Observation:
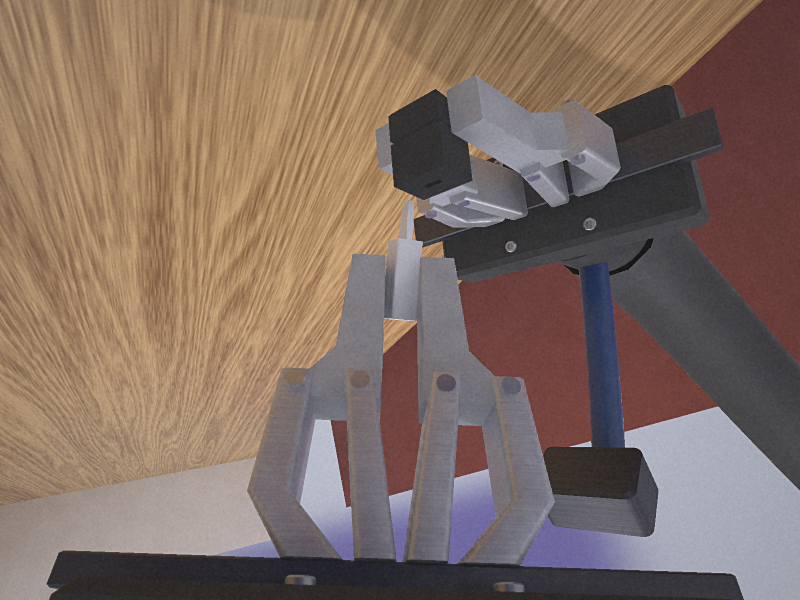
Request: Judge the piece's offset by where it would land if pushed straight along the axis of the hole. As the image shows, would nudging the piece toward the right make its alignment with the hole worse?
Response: No
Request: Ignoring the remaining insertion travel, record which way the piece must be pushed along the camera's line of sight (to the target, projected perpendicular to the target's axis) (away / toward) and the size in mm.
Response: Toward, 5 mm
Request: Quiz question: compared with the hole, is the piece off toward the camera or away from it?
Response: Away from it
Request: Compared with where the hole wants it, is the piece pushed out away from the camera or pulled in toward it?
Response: Pushed out
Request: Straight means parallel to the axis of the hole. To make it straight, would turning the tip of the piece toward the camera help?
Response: No
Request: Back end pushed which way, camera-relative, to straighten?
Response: Toward the camera.
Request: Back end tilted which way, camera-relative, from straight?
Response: Away from the camera.
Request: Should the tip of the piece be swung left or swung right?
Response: It should be swung left.
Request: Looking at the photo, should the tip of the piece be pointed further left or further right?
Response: It should be pointed further left.
